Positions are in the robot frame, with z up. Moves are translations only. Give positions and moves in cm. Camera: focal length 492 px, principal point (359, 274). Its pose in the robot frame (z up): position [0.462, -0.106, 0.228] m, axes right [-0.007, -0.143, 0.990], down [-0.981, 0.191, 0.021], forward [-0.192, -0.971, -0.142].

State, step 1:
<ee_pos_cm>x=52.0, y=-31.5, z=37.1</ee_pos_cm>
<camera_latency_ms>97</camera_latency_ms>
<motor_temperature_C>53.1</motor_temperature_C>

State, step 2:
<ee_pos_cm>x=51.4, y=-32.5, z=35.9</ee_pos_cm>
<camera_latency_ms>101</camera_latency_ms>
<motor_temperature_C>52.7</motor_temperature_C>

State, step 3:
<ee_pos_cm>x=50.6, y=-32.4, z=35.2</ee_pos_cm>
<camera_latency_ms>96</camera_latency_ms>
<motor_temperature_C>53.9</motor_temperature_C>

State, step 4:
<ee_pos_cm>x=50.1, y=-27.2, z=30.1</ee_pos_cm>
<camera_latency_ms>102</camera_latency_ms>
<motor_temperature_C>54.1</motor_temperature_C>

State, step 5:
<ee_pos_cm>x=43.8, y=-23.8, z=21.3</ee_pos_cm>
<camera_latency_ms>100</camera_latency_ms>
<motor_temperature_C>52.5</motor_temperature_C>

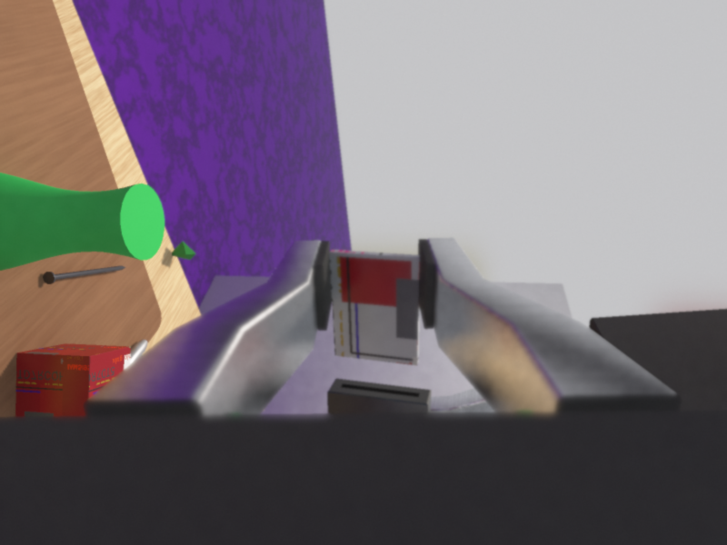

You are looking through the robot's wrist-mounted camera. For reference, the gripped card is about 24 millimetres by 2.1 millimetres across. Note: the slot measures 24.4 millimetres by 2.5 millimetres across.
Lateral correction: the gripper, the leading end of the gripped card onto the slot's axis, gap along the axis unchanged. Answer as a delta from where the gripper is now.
x=0.1, y=-0.7, z=0.0
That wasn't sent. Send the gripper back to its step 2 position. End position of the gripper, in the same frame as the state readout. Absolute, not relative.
x=51.4, y=-32.5, z=35.9
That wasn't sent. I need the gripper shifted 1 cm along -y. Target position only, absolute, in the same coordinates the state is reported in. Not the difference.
x=43.8, y=-24.8, z=21.3
